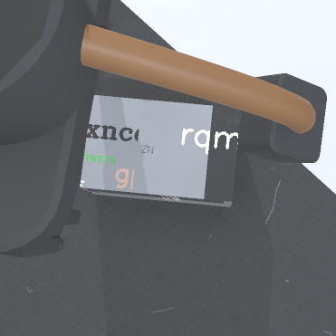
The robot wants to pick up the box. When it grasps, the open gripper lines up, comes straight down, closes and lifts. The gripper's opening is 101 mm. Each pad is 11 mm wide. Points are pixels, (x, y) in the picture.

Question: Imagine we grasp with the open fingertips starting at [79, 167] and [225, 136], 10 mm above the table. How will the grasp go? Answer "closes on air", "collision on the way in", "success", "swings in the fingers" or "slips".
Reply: collision on the way in
